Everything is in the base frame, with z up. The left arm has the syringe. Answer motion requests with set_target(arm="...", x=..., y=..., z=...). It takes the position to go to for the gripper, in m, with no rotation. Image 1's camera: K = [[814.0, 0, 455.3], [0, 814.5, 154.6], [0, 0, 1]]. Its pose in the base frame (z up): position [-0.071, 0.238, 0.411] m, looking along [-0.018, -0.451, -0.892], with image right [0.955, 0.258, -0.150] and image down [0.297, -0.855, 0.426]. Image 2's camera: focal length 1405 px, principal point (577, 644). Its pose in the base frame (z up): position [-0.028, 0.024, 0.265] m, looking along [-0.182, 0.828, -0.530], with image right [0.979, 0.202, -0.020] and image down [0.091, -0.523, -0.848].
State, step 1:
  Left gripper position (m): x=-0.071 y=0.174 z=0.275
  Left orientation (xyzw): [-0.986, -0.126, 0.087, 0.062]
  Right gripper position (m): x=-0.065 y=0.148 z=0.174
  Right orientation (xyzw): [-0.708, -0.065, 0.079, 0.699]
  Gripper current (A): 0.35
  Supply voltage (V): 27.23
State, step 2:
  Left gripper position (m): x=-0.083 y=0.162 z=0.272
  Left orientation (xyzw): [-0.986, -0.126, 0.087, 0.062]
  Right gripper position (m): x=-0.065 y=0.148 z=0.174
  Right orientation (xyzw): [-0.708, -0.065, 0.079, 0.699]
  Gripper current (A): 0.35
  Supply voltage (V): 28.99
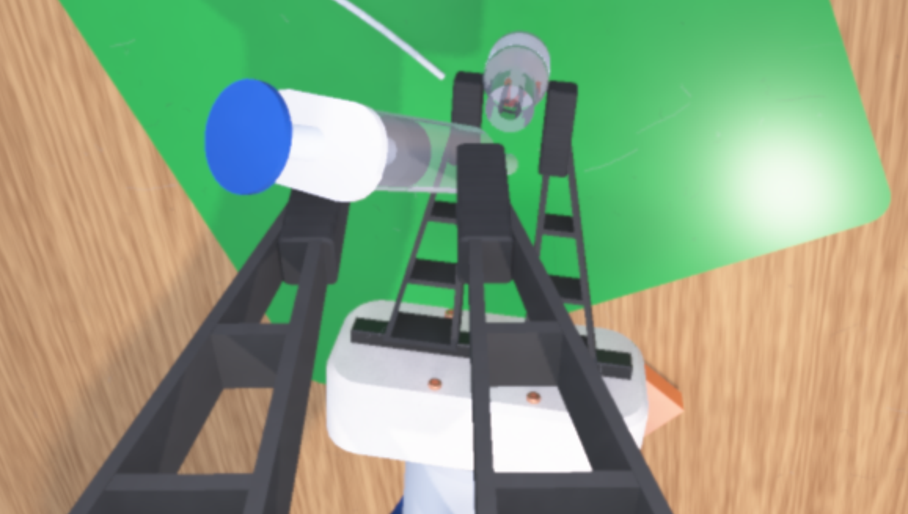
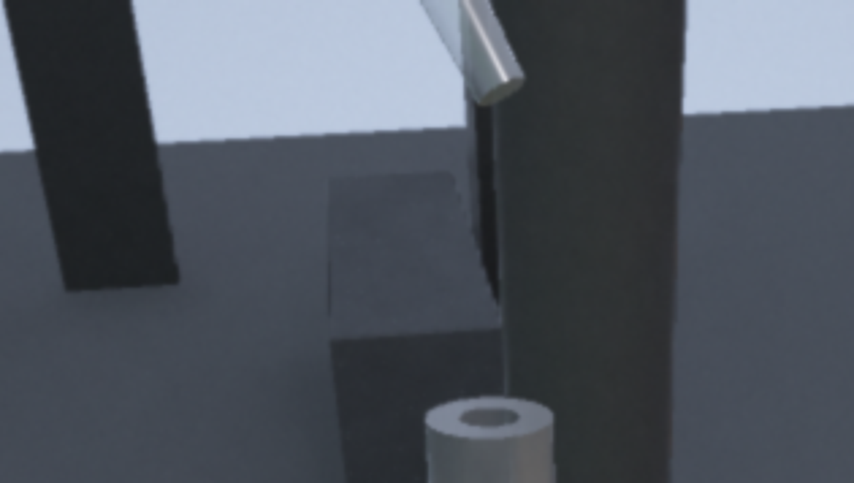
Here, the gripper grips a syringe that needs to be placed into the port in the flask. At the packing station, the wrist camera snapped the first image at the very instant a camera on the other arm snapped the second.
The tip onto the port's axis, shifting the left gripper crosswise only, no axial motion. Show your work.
Now at x=-0.083 y=0.162 z=0.272
Move by x=-0.003 y=0.003 z=0.000
x: -0.083 - 0.003 = -0.086
y: 0.162 + 0.003 = 0.165
z: 0.272 + 0.000 = 0.272
Final answer: set_target(arm="left", x=-0.086, y=0.165, z=0.272)

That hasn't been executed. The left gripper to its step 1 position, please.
set_target(arm="left", x=-0.071, y=0.174, z=0.275)
